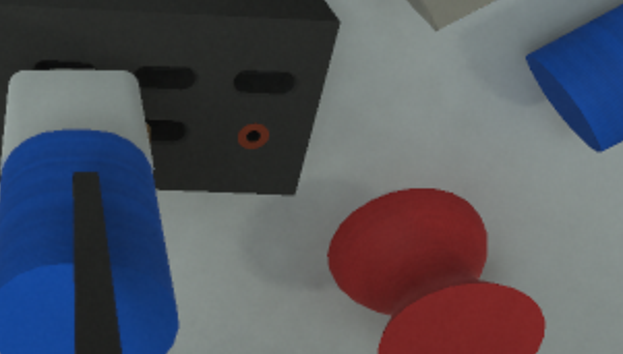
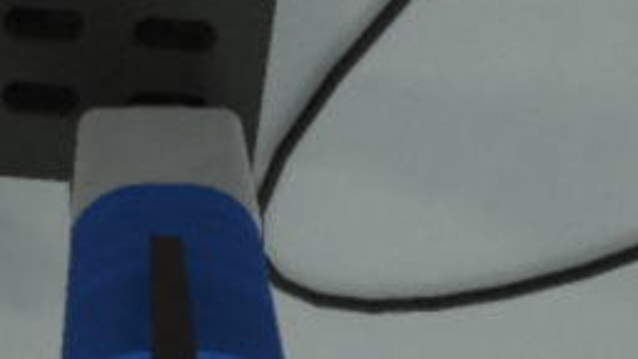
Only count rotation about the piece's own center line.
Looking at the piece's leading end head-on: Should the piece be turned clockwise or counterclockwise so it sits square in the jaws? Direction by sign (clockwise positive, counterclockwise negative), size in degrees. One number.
0
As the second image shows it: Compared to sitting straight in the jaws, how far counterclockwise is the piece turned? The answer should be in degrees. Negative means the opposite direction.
0
